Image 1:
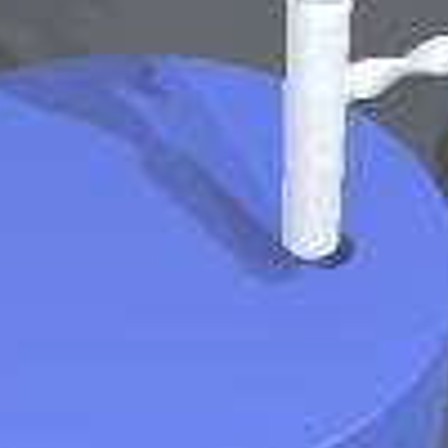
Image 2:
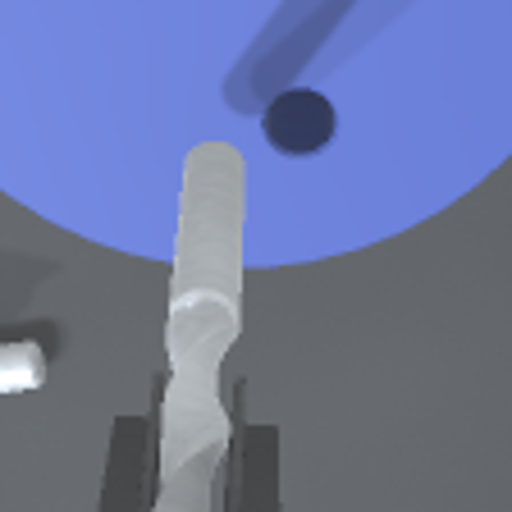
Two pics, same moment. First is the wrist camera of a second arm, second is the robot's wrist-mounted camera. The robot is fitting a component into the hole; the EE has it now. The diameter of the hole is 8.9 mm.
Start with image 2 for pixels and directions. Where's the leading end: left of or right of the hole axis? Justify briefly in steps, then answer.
Leading end at (214, 165), hole at (300, 122)
Gap along the axis ≈ 9.4 mm
Pushed straight in, it lands at (216, 134)
Its miss has a component of 84.0 px left
Scale that way ≈ 7.89 px/mm
Offset = 84.0 / 7.89 = 10.6 mm
Final answer: left
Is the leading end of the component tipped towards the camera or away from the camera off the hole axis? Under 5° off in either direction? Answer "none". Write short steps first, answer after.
Leading end at (214, 165)
50 mm back along its center line: (199, 388)
If it were straight, that would be at (199, 388)
The difference has a component of 0.0 px away from the camera
At about 8.75 px/mm, that's 0.0 / 8.75 = 0.0 mm
Its back end leans asin(0.0 / 50) = 0° that way
Final answer: none
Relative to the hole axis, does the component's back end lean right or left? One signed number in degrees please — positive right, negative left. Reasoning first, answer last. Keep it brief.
Leading end at (214, 165)
50 mm back along its center line: (199, 388)
If it were straight, that would be at (199, 388)
The difference has a component of 0.0 px right
At about 10.5 px/mm, that's 0.0 / 10.5 = 0.0 mm
Its back end leans asin(0.0 / 50) = 0° that way
Final answer: 0
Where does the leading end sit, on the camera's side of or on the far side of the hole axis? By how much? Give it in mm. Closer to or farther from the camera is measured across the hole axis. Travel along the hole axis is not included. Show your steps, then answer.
Image 2: leading end at (214, 165), hole at (300, 122)
Image 1: leading end at (310, 243), hole at (320, 245)
Let g be the gap along the axis, d the offset away from image 2's camera, and s the offset to the right in image 2
s ≈ -10.6 mm
In image 2 it looks 4.6 mm out along the axis: 0.4 g + 0.91 d + 0.06 s = 4.6
In image 1 it looks 0.2 mm out along the axis: 0.76 g - 0.18 d + 0.62 s = 0.2
Solving: g = 9.3 mm, d = 1.7 mm
Final answer: 1.7 mm to the far side
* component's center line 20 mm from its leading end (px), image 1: (314, 119)
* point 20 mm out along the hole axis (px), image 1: (326, 130)
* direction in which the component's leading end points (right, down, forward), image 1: [-0.09, 0.75, 0.66]
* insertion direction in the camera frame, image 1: [-0.09, 0.75, 0.66]
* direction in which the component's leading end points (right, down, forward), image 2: [0.12, -0.31, 0.94]
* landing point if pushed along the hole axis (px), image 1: (308, 295)
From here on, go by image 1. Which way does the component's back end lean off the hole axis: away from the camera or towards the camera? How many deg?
0°
